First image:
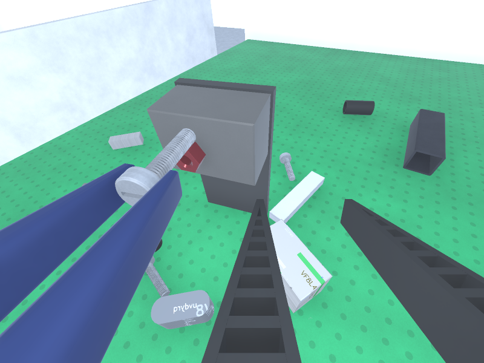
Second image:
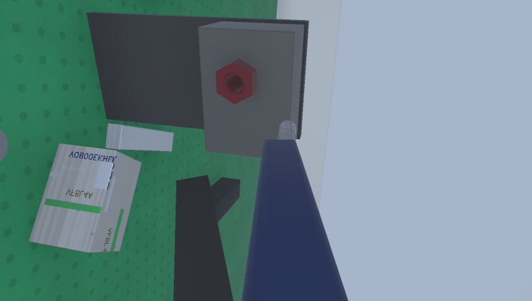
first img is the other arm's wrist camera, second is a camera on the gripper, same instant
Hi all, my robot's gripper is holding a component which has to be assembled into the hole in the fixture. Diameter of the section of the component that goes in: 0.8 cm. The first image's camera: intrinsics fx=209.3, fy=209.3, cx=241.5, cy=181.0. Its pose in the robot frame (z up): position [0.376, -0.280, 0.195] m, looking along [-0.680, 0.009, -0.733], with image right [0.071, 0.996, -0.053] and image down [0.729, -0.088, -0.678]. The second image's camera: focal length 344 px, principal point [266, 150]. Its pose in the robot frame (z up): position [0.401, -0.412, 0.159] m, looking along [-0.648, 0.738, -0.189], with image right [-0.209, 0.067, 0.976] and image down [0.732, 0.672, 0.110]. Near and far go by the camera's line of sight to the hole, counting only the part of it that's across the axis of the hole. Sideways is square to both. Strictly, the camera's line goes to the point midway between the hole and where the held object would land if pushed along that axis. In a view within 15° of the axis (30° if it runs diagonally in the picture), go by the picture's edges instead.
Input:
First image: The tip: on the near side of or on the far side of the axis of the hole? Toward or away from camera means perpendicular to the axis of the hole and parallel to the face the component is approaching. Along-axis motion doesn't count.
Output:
Near side
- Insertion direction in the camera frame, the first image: [0.32, -0.71, 0.63]
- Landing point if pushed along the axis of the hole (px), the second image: [291, 120]
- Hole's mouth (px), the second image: [233, 83]
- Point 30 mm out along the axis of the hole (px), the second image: [210, 101]
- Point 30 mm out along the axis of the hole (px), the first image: [156, 197]
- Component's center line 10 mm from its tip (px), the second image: [286, 138]
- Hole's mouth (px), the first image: [184, 161]
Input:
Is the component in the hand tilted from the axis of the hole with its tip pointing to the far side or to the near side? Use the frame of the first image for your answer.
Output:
Far side
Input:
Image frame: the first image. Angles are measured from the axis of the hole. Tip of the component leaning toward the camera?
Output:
No
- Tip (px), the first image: [188, 135]
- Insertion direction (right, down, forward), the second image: [0.22, -0.41, 0.88]
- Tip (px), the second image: [287, 127]
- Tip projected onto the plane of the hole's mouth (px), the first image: [197, 124]
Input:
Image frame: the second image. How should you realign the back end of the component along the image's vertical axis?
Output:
Tilt it up
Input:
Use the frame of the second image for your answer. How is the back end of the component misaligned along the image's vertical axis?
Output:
Tilted down
